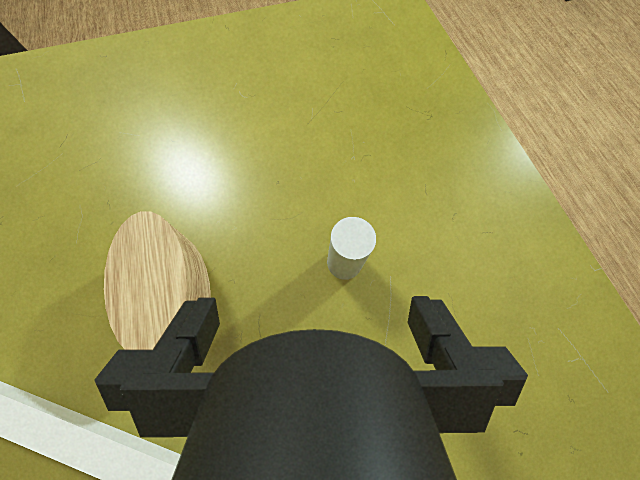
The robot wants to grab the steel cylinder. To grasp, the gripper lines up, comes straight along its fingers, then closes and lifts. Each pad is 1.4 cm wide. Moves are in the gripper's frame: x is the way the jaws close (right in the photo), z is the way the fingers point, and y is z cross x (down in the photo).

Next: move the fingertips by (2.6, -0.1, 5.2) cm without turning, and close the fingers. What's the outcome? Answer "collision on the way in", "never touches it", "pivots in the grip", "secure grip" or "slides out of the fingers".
secure grip
